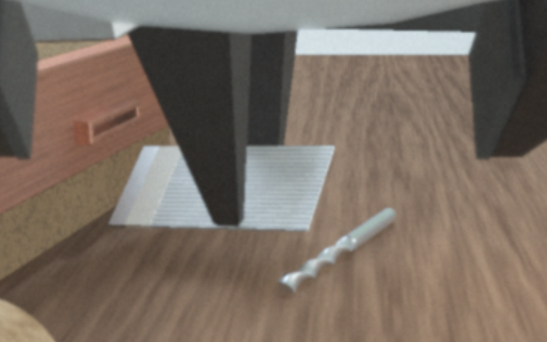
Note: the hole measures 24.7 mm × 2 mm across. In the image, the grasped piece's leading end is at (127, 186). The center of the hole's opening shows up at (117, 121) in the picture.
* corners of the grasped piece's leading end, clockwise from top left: (143, 146), (145, 150), (110, 227), (108, 224)
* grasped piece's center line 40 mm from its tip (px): (297, 187)
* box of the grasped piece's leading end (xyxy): [108, 146, 145, 227]
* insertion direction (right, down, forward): [-0.96, -0.12, 0.26]
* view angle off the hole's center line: 66°
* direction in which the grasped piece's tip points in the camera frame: [-0.93, -0.09, 0.36]
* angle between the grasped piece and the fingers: 89°
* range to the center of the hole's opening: 23.3 cm
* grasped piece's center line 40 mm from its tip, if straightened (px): (301, 197)
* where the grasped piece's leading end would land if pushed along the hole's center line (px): (96, 184)
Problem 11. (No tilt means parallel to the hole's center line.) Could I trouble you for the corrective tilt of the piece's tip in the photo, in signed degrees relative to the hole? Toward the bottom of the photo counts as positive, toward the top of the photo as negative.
-3°
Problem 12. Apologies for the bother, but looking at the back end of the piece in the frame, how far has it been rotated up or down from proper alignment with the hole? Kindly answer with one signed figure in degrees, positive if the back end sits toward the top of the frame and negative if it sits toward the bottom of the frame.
+3°
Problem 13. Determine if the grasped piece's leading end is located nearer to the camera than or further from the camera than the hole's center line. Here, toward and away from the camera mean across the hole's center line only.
nearer
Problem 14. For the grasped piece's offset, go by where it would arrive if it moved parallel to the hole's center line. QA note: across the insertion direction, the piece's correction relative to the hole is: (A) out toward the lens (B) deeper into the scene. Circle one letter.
B
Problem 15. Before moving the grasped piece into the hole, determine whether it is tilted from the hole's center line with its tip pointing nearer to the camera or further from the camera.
further
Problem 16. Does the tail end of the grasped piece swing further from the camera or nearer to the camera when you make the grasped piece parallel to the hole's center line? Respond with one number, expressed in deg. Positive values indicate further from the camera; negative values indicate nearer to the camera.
5
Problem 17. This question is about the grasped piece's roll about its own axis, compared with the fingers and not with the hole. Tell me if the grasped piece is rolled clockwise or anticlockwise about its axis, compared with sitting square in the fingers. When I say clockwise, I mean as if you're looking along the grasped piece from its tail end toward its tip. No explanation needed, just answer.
anticlockwise
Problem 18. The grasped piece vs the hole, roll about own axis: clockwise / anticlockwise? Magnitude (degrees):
anticlockwise, 31°
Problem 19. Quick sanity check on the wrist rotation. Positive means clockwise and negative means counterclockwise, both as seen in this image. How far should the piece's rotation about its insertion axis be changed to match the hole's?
31°
